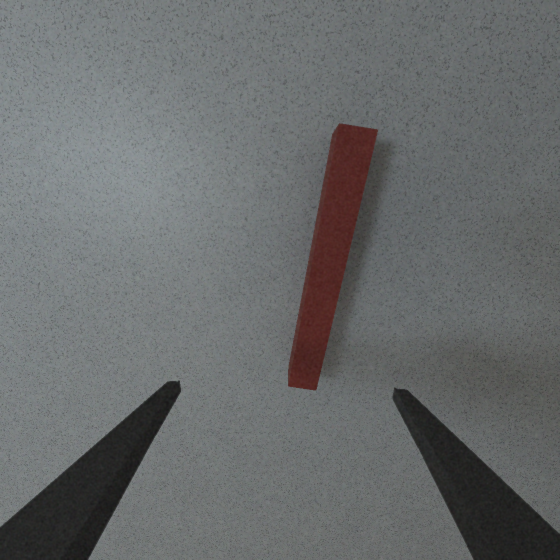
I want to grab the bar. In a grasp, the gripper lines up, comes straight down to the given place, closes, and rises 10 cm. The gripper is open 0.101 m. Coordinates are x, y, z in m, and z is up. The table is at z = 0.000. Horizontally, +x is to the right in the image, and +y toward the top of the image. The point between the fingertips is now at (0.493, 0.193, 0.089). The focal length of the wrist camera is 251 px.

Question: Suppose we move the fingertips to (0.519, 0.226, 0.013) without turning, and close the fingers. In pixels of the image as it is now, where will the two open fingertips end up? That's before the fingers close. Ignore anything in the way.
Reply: (252, 275) and (394, 278)

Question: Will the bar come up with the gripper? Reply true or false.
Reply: true
